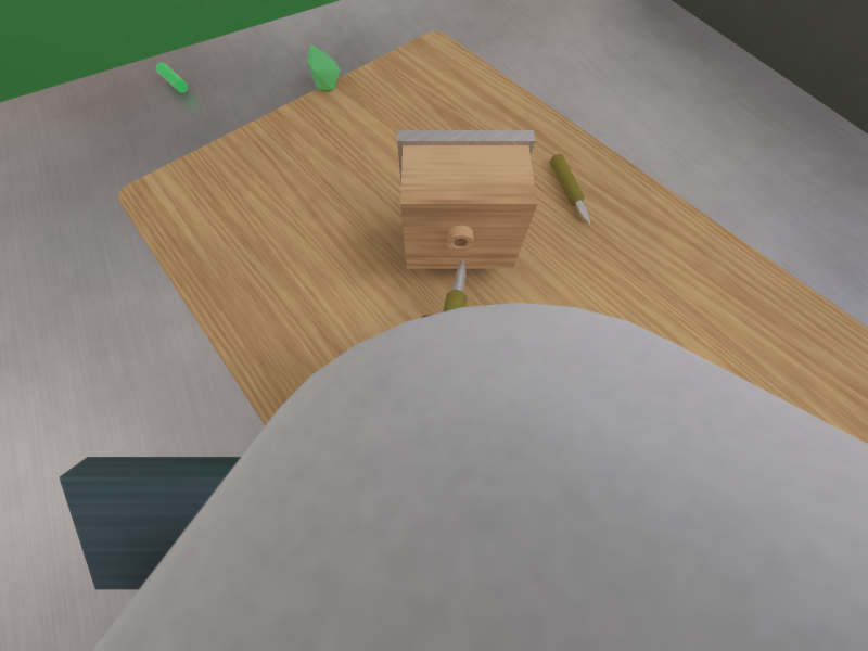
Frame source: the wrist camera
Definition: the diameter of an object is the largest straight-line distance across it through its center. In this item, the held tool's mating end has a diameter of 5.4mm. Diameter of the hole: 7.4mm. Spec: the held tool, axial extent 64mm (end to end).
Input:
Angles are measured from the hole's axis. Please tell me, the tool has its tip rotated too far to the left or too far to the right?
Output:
Too far to the right.
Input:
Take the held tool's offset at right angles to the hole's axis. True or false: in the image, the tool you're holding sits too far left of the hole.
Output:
False
